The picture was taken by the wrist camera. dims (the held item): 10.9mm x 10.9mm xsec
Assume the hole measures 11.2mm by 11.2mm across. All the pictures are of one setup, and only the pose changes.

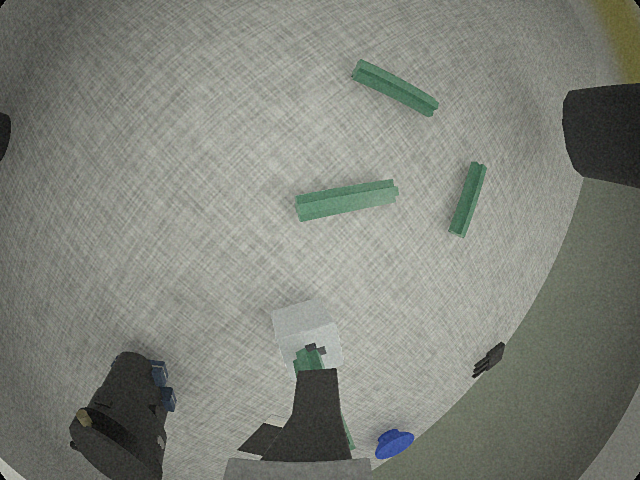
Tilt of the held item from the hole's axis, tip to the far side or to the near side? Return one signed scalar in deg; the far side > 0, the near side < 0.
-0.9

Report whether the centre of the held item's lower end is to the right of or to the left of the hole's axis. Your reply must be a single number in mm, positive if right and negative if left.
-3

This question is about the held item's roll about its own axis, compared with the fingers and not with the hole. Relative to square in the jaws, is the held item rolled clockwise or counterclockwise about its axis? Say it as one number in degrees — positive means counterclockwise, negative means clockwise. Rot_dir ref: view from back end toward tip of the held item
22.0

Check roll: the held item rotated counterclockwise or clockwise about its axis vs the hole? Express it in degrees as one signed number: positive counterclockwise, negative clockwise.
16.4

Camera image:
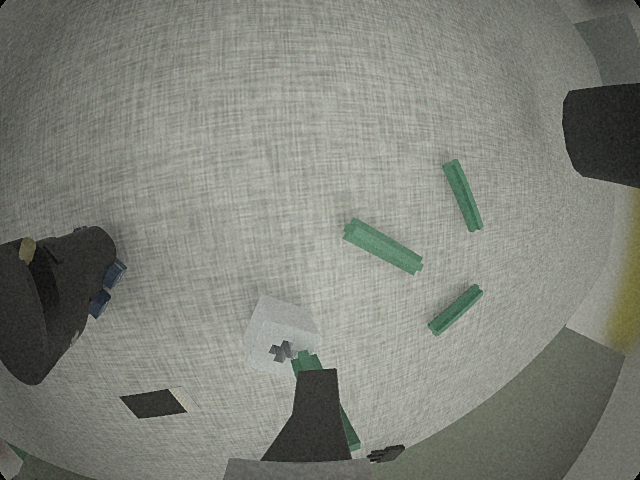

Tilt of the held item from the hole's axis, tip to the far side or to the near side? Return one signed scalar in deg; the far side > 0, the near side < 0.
0.0

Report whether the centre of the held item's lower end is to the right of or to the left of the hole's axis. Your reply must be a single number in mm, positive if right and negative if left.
7

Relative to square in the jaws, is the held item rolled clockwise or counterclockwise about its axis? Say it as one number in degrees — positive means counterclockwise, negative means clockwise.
0.0

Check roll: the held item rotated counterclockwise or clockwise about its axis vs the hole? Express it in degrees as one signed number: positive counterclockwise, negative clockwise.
32.9

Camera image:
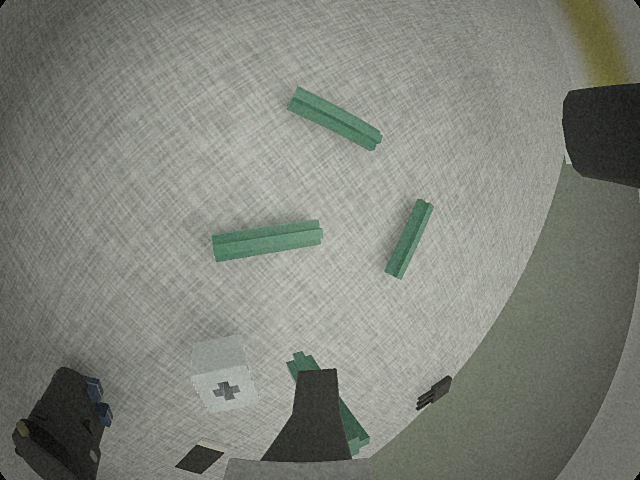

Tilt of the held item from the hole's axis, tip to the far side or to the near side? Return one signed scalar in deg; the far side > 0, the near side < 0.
0.0

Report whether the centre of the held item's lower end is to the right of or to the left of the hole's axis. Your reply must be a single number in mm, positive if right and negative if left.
33

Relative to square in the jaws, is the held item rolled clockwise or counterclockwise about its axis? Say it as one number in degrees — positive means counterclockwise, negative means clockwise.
0.0

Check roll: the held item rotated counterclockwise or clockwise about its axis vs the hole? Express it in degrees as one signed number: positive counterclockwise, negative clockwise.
0.0

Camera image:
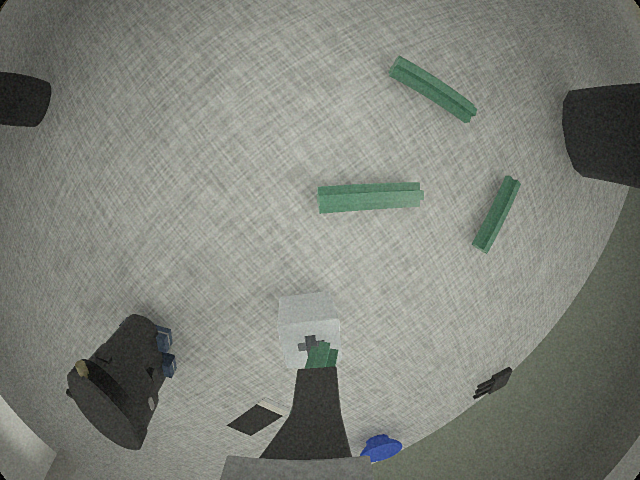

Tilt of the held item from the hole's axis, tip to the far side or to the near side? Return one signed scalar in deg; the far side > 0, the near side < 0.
-4.3

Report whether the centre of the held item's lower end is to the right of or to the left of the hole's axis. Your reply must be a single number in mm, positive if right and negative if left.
5

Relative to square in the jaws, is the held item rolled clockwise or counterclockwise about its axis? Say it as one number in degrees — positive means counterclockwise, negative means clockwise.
-8.5

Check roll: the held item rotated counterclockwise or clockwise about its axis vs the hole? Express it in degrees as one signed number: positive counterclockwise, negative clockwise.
-6.9

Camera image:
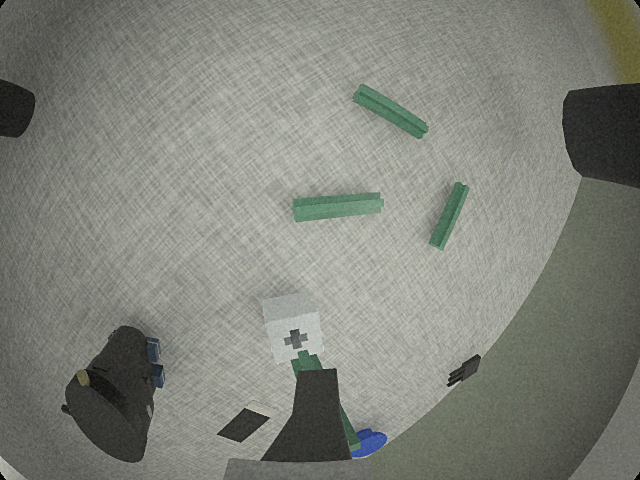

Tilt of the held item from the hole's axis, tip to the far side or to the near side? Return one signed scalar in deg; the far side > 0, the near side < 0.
0.0

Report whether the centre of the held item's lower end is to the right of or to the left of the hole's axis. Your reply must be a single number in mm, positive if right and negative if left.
0

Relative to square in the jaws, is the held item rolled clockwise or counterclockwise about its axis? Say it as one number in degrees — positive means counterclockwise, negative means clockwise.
0.0

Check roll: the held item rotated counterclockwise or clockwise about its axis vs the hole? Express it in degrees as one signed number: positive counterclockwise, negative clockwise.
0.0

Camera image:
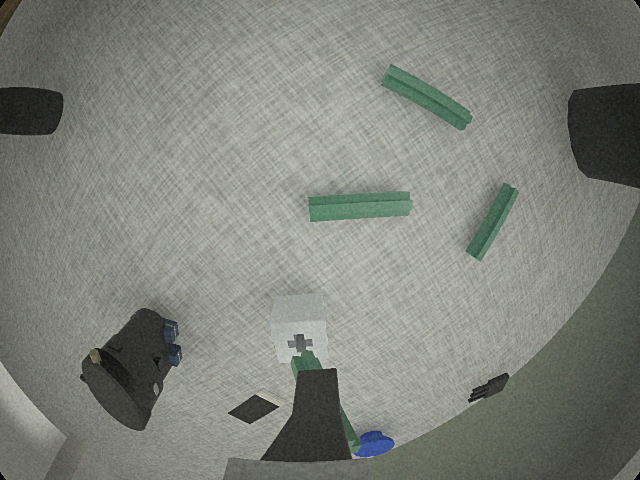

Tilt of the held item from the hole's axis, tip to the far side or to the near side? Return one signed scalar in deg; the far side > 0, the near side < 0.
6.0

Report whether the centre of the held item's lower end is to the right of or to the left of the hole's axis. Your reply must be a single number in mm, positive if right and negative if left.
2

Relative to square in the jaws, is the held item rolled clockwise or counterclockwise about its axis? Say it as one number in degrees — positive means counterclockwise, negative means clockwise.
-22.5

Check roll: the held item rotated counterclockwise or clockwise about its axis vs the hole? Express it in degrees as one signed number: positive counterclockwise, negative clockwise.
-22.5

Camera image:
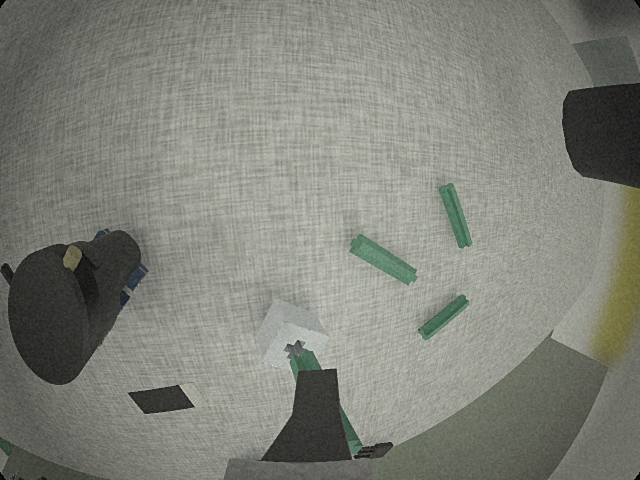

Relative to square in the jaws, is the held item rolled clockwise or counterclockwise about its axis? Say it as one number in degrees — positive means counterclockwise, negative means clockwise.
-30.7

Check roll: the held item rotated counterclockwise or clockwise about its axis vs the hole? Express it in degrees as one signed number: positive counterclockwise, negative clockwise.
5.3
